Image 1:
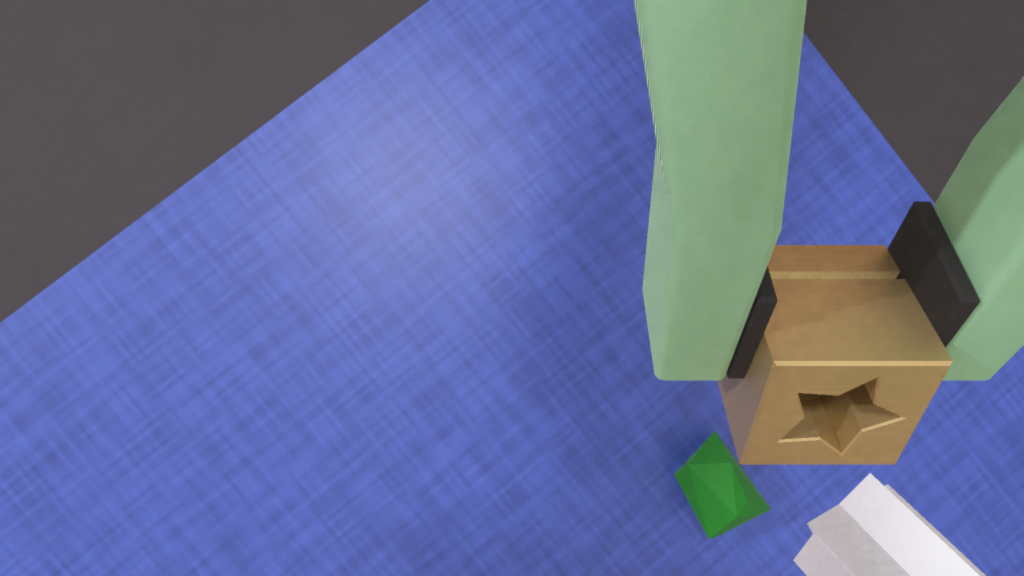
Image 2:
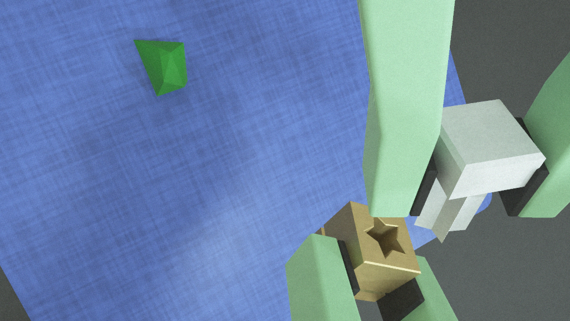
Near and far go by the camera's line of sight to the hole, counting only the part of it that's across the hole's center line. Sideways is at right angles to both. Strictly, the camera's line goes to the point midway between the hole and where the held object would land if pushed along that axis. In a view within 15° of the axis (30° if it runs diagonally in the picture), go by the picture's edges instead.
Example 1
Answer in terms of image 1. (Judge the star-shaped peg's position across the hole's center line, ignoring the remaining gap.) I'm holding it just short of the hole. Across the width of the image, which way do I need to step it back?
To the right.

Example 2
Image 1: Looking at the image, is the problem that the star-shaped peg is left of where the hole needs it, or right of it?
It's left of it.

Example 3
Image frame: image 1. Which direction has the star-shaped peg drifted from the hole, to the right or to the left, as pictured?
It has drifted to the left.

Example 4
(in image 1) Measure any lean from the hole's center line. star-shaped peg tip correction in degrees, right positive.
25.4

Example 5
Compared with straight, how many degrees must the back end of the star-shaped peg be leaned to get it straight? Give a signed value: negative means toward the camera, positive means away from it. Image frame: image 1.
-14.9°

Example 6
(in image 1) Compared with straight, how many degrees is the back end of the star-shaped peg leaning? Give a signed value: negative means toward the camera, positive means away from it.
+14.9°

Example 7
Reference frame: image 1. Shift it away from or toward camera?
Away
